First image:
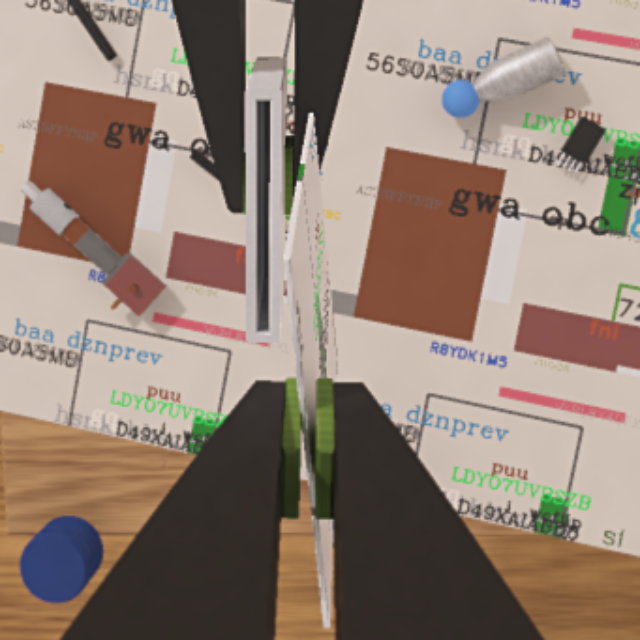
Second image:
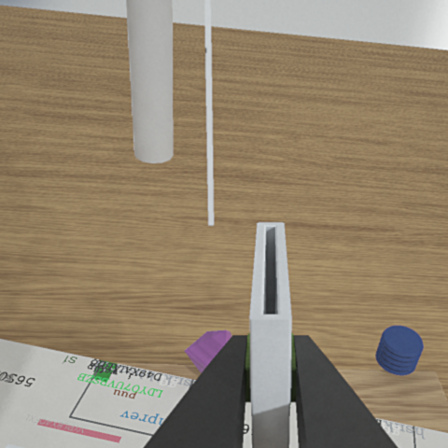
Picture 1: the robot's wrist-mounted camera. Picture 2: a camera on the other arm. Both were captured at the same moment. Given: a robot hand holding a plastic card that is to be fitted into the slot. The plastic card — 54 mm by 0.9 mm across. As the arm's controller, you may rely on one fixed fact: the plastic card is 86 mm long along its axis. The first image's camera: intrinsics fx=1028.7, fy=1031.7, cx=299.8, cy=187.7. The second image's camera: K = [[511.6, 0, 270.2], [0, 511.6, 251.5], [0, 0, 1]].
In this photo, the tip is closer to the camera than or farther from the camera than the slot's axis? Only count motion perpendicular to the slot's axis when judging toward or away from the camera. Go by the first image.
closer
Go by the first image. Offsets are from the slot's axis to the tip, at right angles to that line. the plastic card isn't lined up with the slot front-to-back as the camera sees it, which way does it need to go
back, away from the camera
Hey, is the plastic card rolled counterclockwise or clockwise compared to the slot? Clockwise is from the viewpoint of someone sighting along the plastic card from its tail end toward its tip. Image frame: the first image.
counterclockwise
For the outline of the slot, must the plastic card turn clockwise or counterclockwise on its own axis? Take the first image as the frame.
clockwise
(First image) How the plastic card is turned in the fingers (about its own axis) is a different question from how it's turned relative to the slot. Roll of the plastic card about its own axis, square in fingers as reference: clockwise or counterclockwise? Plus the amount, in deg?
6° counterclockwise
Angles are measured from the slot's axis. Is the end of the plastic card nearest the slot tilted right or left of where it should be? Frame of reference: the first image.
right
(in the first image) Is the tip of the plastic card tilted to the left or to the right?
The tip is tilted to the right.
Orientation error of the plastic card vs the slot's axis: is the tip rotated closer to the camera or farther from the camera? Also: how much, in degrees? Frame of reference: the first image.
1° farther
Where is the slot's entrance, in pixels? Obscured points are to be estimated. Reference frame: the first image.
(263, 221)
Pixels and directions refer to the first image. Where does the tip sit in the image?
(323, 238)
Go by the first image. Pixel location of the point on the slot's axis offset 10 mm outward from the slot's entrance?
(260, 236)
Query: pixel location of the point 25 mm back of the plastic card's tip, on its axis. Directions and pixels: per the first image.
(320, 282)
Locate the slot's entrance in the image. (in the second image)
(270, 260)
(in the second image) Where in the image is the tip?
(210, 186)
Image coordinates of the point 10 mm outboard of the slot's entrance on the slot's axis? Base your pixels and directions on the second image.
(270, 221)
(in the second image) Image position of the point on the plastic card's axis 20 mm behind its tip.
(209, 95)
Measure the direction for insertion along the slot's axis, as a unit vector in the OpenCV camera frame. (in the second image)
[0.00, 0.93, 0.36]
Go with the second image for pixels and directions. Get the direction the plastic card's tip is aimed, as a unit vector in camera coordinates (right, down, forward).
[-0.03, 0.93, 0.38]
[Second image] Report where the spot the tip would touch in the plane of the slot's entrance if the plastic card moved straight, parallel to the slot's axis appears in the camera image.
(213, 265)
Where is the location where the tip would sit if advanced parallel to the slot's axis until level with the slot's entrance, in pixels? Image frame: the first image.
(323, 209)
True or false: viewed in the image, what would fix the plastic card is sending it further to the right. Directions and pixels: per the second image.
True
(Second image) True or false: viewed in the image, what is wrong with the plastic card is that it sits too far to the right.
False
